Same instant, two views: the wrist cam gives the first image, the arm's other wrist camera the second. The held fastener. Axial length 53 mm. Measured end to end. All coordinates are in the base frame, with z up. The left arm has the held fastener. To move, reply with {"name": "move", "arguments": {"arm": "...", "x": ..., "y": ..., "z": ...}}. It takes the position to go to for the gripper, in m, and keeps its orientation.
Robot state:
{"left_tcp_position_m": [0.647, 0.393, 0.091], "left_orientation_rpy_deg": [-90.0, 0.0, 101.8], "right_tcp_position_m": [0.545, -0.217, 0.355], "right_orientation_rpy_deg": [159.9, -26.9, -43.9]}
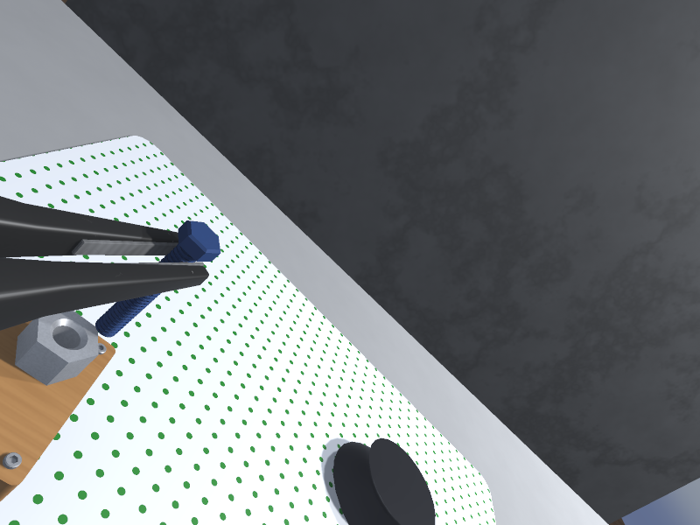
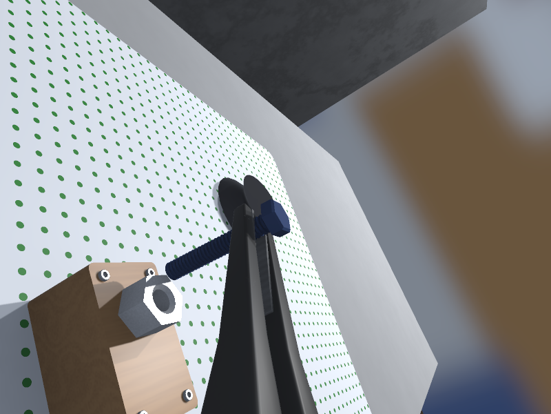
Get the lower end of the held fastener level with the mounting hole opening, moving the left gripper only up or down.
{"name": "move", "arguments": {"arm": "left", "x": 0.647, "y": 0.393, "z": 0.090}}
